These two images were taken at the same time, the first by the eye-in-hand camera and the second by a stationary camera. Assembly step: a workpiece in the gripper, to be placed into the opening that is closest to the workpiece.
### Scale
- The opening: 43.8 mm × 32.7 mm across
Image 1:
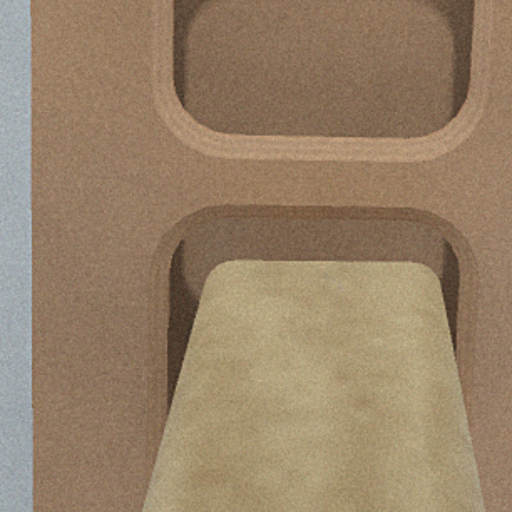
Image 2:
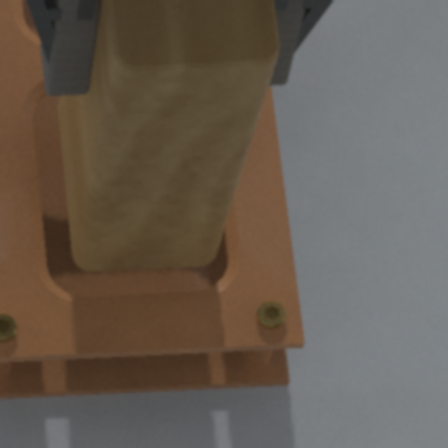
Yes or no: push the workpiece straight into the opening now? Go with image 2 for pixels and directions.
Yes. It's lined up and straight, so guide it straight in.
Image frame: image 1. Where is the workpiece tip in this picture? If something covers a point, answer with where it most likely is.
(319, 415)
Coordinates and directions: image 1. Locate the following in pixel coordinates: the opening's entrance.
(311, 406)
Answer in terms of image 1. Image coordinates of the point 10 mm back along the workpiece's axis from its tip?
(316, 478)
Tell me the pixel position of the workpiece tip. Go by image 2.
(136, 180)
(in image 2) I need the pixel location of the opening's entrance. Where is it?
(130, 184)
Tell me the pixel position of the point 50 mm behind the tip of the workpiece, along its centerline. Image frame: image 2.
(172, 27)
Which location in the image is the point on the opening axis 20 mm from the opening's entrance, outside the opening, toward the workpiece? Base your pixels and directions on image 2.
(143, 127)
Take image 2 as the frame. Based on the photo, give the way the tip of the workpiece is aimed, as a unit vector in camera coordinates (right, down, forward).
[0.02, 0.36, 0.93]
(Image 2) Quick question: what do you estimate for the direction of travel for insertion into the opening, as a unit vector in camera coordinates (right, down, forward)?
[0.03, 0.36, 0.93]
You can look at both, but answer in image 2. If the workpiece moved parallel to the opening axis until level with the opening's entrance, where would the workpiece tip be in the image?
(135, 184)
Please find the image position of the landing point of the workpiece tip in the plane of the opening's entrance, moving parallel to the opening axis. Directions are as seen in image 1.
(319, 406)
